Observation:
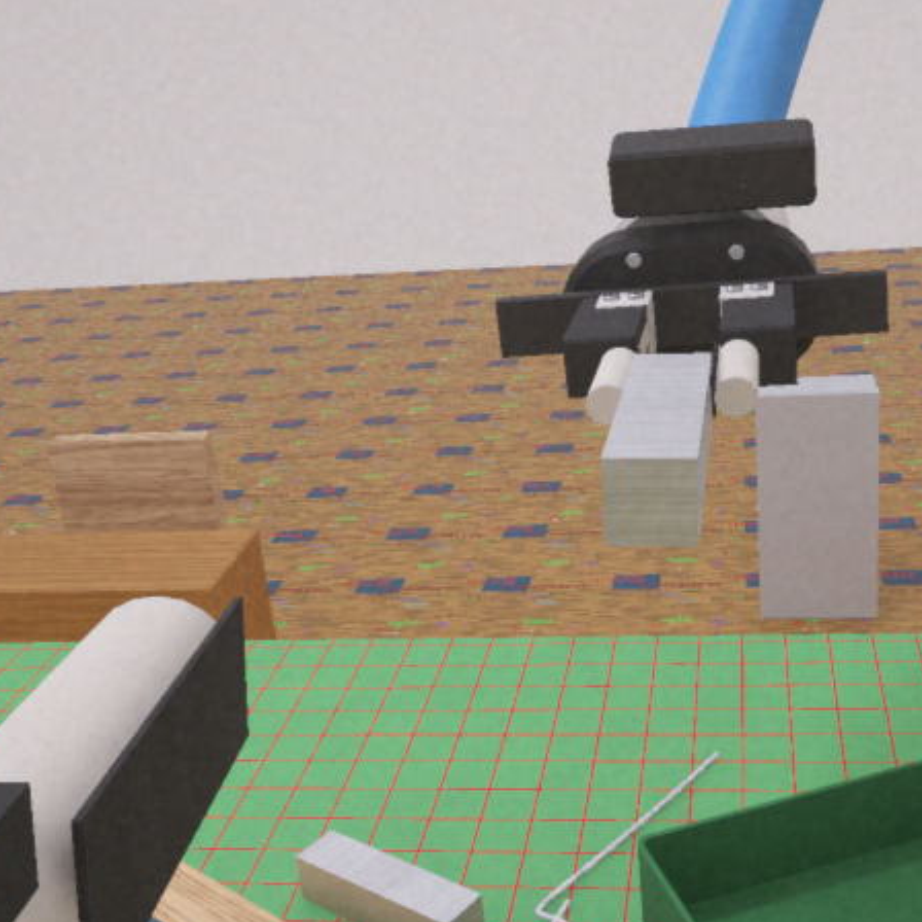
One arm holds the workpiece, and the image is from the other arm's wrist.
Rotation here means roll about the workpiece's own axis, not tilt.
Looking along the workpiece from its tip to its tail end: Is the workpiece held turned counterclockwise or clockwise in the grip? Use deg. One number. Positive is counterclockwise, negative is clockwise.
-4
